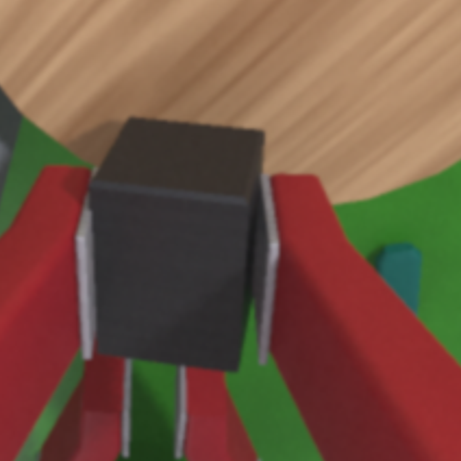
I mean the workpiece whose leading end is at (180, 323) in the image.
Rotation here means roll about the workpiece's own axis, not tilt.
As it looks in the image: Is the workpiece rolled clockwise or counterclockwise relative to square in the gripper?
clockwise
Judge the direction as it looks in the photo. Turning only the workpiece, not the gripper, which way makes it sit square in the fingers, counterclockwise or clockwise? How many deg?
counterclockwise, 10°
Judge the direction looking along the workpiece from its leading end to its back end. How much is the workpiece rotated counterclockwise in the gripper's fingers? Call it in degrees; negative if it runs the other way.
+10
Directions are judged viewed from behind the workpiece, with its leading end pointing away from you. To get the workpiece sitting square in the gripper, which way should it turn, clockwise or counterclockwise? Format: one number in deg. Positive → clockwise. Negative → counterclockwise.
-10
